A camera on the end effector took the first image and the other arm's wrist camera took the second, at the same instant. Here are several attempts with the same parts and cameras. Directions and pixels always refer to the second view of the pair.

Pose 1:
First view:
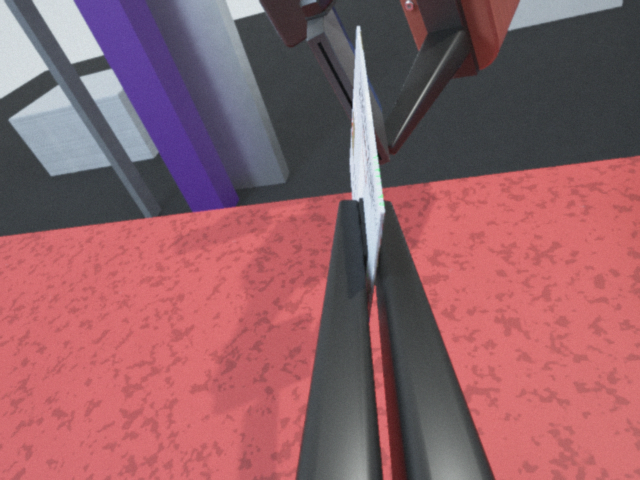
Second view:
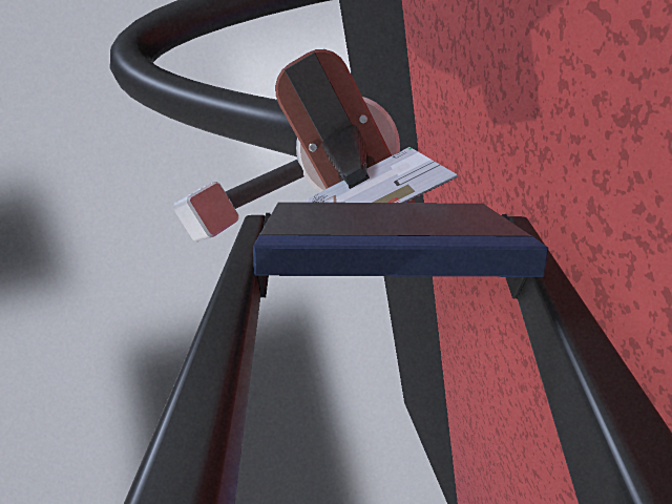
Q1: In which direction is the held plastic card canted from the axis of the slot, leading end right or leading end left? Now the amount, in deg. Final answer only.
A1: 0°
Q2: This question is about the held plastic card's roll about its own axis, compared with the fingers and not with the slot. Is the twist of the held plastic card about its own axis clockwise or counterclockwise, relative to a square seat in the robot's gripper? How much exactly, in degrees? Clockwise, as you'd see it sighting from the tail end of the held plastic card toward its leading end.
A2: Counterclockwise, 2°
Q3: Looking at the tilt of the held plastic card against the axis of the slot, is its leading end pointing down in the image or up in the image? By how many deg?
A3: 0°
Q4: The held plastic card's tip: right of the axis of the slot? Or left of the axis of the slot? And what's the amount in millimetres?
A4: Left, 2 mm
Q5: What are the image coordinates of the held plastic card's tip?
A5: [372, 217]

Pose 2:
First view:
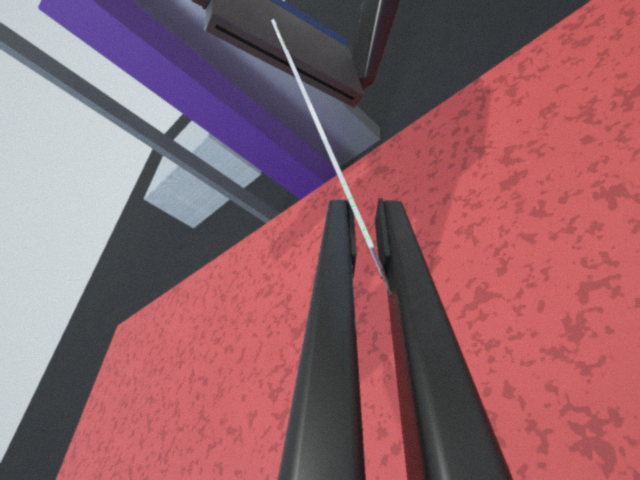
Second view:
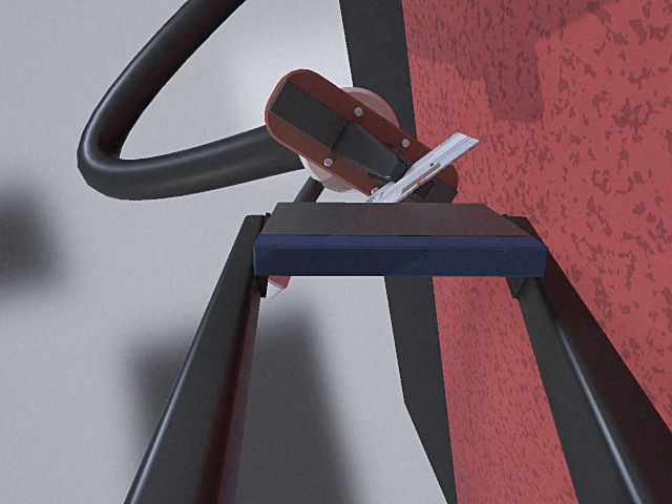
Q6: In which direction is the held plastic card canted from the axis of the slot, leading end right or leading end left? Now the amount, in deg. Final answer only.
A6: Left, 10°
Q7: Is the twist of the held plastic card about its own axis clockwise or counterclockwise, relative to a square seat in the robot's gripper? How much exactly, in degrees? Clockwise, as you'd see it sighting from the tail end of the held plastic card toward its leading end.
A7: Counterclockwise, 19°
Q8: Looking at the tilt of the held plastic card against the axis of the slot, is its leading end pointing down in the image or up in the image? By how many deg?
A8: Up, 2°
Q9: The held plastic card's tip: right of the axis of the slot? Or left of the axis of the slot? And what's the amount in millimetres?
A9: Right, 6 mm
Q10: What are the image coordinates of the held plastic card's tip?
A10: [400, 198]
